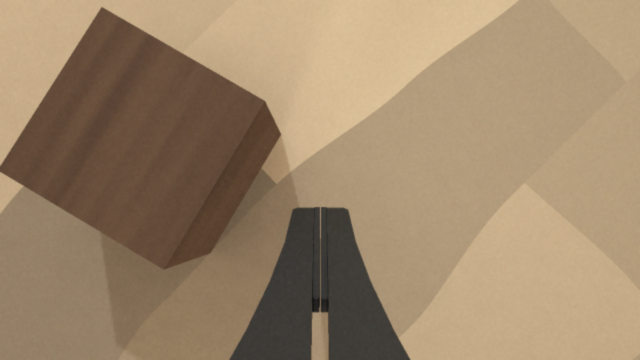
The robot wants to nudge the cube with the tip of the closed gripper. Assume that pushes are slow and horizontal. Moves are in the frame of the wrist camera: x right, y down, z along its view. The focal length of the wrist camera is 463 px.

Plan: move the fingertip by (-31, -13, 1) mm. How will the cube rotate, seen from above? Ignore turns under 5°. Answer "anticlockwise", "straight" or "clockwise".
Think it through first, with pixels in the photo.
The push goes from (320, 213) to (215, 169).
In the photo, it goes mostly left.
The center of mass is at (164, 149). Projected to the push's height, it's at (160, 147).
The push's line passes through the center of mass.
Pushing left, through the center of mass, slides it with almost no turn.
Answer: straight
